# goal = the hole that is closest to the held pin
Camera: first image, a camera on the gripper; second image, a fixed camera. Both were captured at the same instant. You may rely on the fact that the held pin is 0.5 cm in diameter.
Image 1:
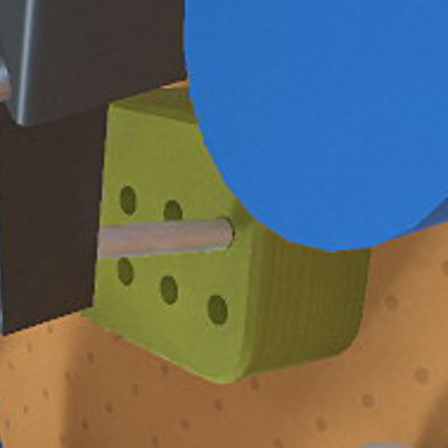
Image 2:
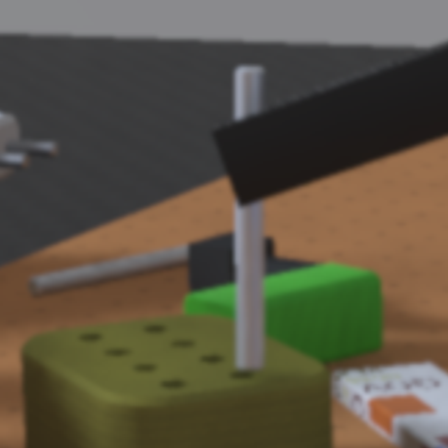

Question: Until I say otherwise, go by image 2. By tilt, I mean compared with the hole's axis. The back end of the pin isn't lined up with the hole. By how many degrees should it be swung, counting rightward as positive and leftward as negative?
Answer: -2°

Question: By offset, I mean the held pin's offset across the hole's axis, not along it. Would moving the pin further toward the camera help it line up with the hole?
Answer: No

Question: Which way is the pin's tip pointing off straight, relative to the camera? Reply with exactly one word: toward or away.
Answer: toward

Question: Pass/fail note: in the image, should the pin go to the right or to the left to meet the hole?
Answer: To the left

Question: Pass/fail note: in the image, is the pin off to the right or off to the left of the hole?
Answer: Off to the right
